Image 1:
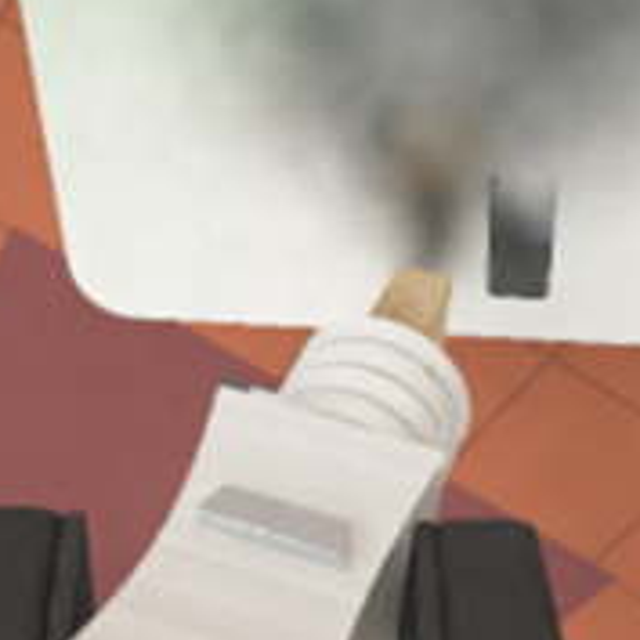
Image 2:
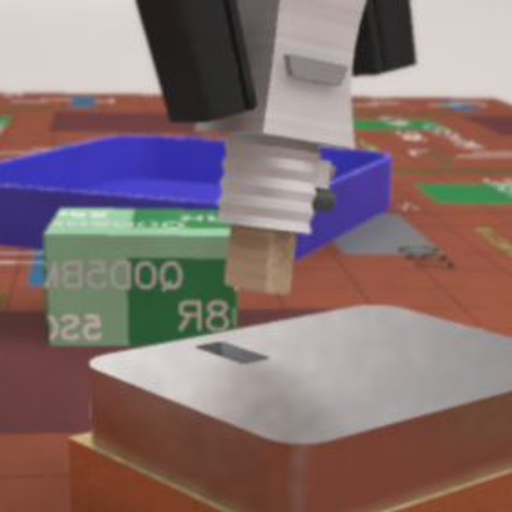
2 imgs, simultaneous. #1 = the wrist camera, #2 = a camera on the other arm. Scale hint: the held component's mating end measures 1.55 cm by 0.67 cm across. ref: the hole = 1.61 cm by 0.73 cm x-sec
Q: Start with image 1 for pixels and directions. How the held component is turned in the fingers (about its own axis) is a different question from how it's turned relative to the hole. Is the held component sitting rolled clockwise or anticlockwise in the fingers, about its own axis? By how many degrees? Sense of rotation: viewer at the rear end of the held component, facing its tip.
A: 0.1° anticlockwise

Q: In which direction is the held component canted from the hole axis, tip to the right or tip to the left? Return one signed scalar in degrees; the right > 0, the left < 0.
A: 10.6

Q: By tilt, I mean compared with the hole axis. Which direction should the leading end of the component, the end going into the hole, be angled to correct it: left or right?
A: left

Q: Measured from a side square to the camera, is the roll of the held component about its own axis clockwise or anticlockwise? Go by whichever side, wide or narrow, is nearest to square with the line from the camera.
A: Anticlockwise

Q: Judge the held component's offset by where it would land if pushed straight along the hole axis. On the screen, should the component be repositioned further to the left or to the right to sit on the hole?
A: It should be repositioned further to the right.

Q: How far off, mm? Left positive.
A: 9.7 mm

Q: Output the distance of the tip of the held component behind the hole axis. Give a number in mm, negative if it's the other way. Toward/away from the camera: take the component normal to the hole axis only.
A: 6.3

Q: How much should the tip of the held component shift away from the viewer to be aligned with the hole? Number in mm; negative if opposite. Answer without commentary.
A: -6.3

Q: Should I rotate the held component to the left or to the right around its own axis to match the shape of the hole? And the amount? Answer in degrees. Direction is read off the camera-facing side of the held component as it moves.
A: 7.1° left

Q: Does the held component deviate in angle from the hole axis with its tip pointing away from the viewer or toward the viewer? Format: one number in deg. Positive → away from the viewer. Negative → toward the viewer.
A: -5.2

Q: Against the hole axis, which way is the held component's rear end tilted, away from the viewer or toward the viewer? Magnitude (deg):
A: 5.2° away
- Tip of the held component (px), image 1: (418, 324)
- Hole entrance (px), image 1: (520, 238)
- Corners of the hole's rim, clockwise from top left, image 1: (490, 172), (558, 175), (550, 300), (485, 297)
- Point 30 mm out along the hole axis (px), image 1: (501, 402)
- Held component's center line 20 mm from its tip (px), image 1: (358, 443)
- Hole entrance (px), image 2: (232, 352)
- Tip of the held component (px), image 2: (256, 289)
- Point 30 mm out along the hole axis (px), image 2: (232, 200)
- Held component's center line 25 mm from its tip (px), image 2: (270, 164)
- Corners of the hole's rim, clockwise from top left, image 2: (192, 346), (221, 340), (272, 358), (243, 364)
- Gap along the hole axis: 10.3 mm
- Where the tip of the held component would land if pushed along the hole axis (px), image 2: (255, 338)
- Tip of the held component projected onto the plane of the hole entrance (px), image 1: (428, 273)
